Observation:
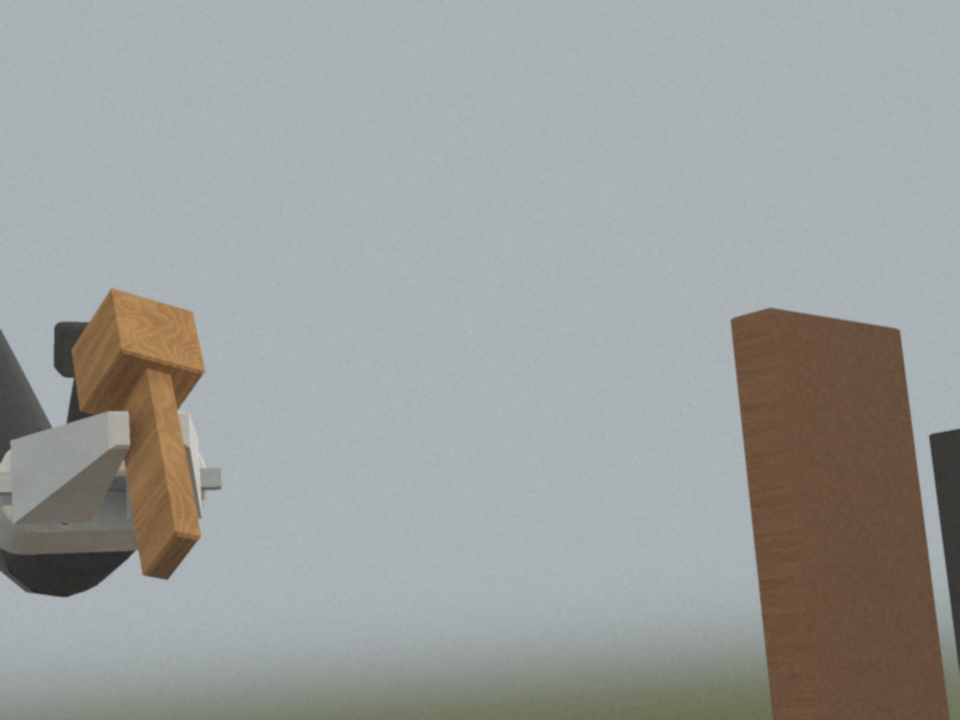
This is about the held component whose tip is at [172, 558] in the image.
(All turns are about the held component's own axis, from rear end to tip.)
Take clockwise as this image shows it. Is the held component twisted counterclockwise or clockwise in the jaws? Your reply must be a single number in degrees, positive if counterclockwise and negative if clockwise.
-19
